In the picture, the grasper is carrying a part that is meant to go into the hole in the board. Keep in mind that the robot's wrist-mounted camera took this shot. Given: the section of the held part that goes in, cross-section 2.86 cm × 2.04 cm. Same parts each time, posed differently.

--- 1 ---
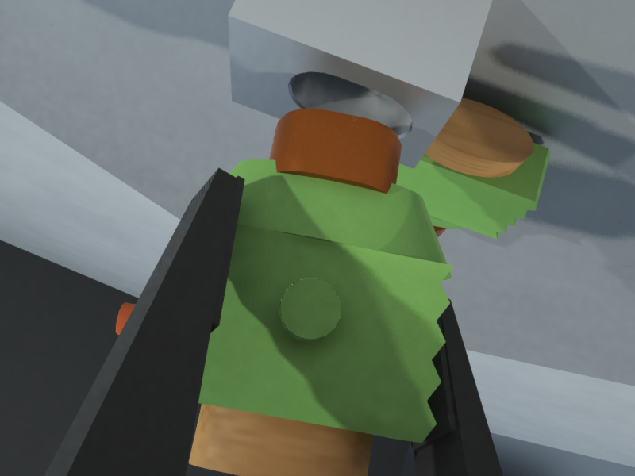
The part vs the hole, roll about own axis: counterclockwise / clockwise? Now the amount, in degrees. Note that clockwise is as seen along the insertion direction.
1.6 degrees counterclockwise
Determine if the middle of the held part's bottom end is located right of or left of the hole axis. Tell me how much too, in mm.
0.1 mm left
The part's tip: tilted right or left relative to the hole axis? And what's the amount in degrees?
9.3 degrees left
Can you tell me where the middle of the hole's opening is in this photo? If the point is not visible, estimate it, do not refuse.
[349, 108]

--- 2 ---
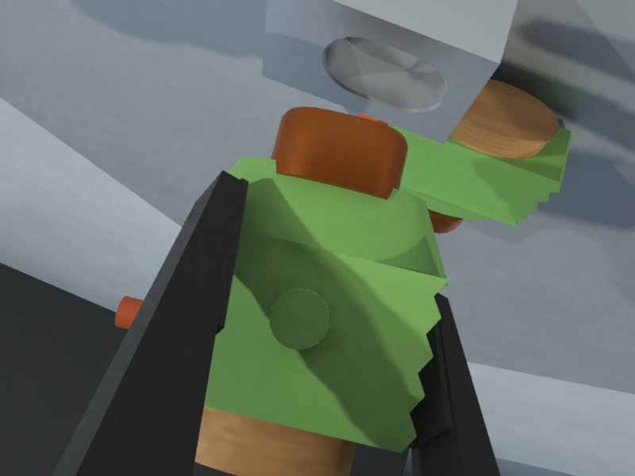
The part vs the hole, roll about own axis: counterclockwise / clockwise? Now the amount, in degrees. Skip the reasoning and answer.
2.7 degrees counterclockwise
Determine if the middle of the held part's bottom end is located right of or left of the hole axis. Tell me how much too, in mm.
4.0 mm left
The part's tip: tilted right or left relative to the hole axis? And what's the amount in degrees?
6.4 degrees left
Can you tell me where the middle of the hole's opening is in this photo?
[383, 77]

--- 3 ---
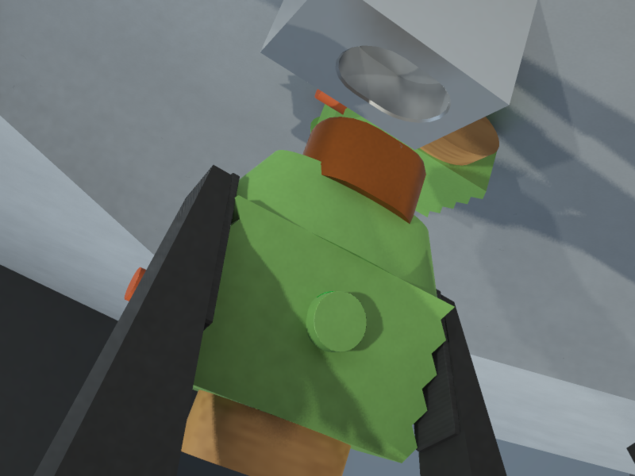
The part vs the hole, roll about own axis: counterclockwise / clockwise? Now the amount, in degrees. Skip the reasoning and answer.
0.0 degrees
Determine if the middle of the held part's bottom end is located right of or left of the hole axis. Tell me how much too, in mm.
0.0 mm
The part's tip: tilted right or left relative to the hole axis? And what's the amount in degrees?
0.3 degrees left
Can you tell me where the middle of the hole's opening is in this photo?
[392, 86]

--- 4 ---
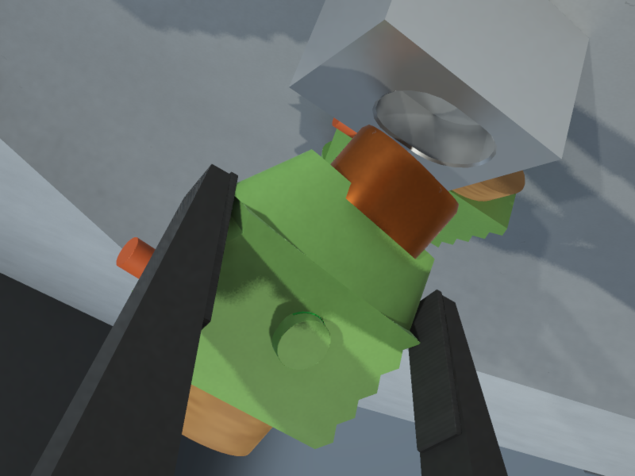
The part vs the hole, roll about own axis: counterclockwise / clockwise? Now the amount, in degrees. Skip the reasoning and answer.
8.3 degrees clockwise
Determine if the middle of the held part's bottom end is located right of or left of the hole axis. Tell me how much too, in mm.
2.0 mm left
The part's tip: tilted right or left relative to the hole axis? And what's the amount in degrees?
23.5 degrees right
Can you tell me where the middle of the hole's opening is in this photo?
[434, 131]

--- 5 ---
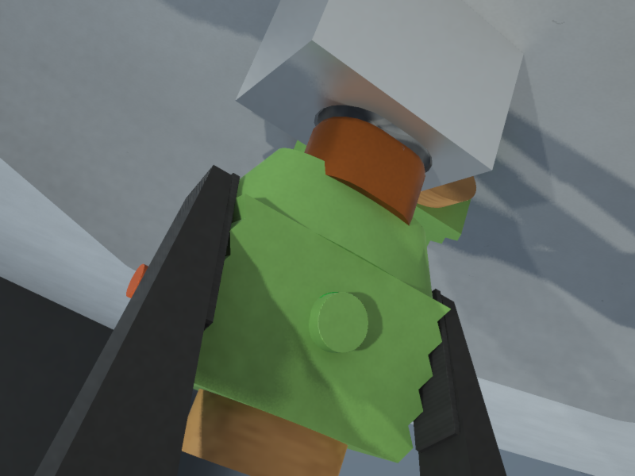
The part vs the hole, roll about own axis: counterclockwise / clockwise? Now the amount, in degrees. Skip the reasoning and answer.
0.0 degrees
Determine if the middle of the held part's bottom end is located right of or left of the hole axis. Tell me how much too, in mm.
0.0 mm
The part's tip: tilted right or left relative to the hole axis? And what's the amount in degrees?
0.0 degrees
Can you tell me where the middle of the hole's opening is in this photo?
[373, 143]

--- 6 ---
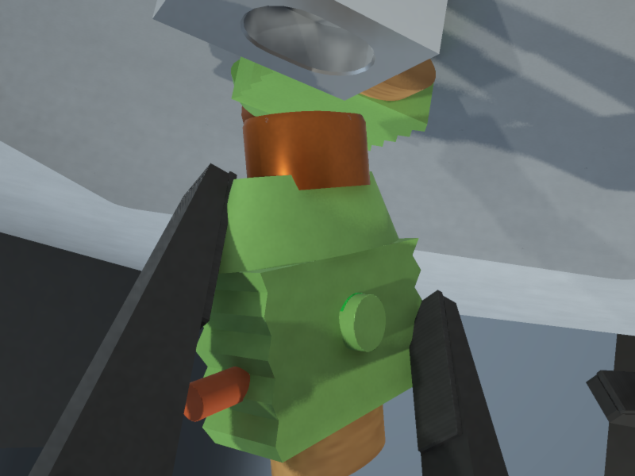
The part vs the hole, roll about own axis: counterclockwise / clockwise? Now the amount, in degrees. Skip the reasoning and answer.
21.3 degrees clockwise
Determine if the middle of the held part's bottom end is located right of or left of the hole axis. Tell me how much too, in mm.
2.3 mm right
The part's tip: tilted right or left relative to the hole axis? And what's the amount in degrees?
16.0 degrees left
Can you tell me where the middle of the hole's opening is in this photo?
[308, 43]

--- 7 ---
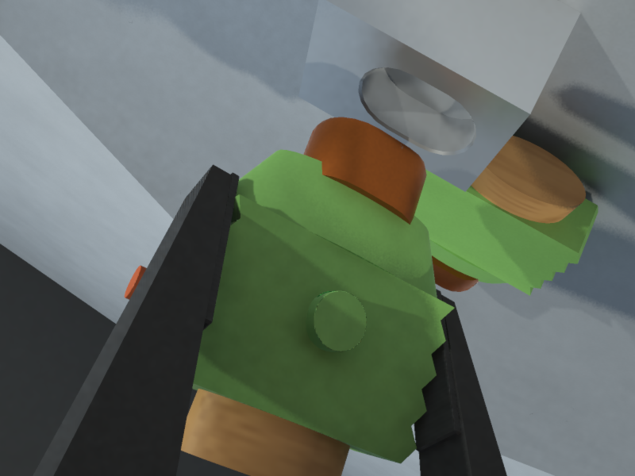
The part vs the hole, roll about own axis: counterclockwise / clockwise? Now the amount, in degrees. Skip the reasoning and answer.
21.9 degrees clockwise
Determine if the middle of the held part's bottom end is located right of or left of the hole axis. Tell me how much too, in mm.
4.2 mm left
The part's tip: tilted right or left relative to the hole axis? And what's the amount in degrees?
11.1 degrees left
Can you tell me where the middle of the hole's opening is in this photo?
[415, 113]

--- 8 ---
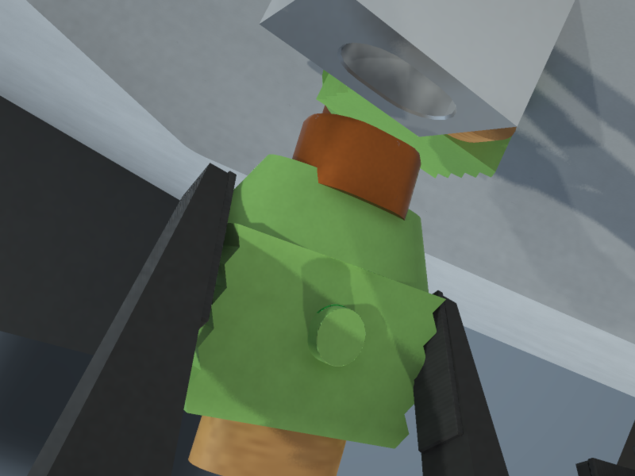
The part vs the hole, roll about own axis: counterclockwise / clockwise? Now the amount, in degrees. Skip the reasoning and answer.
5.2 degrees clockwise
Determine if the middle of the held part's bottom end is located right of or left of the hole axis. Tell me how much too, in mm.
1.1 mm left
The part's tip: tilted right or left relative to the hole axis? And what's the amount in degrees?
9.3 degrees left
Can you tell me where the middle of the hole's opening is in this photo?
[396, 83]
